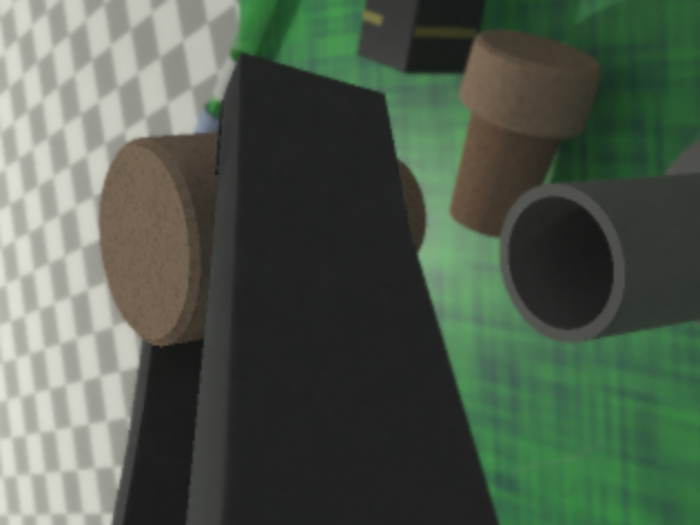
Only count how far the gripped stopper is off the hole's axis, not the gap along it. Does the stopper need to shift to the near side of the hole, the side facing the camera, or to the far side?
near

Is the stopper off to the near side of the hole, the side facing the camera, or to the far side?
far

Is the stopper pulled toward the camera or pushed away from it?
pushed

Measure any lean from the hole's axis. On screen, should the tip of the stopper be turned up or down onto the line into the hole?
down

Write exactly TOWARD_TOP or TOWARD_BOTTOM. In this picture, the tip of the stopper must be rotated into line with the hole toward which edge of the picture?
TOWARD_BOTTOM

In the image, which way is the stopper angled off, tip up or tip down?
Tip up

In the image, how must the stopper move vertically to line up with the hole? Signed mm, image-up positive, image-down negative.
-10.3 mm

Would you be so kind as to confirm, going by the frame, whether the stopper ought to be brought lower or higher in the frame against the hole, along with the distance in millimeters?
Lower, 10.3 mm
